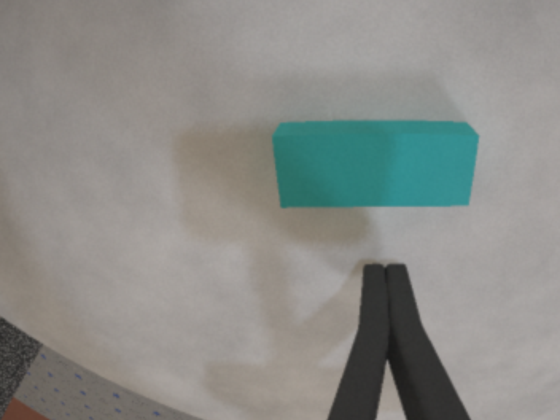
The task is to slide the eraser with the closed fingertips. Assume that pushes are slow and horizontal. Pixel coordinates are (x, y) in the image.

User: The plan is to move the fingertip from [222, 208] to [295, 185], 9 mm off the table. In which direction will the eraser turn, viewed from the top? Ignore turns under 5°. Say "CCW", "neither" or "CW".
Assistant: neither
